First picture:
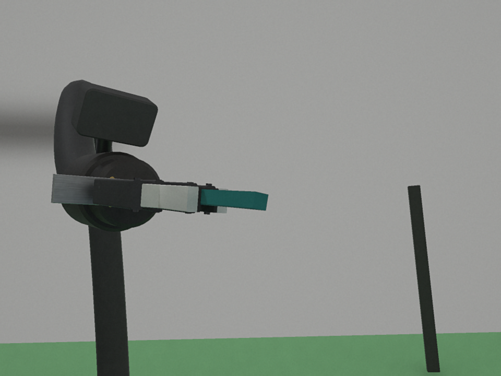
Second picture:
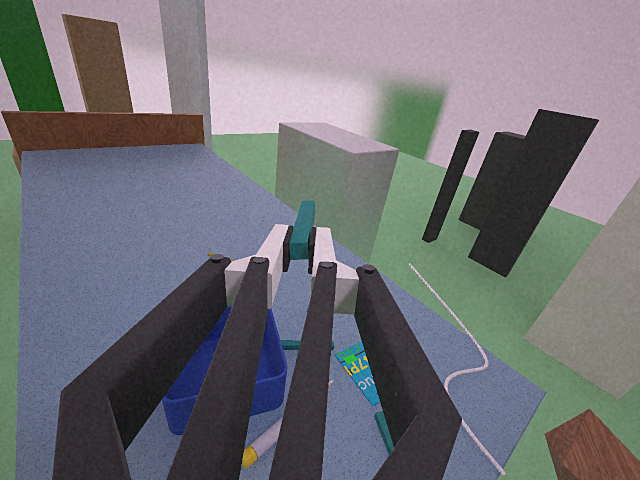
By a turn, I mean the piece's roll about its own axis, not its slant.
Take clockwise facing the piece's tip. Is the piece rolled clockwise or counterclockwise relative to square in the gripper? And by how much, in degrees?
Clockwise, 7°
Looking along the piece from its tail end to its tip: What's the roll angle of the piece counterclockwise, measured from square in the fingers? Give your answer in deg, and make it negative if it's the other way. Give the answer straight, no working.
7
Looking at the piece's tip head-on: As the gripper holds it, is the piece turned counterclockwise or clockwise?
Clockwise
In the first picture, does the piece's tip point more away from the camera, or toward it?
Toward
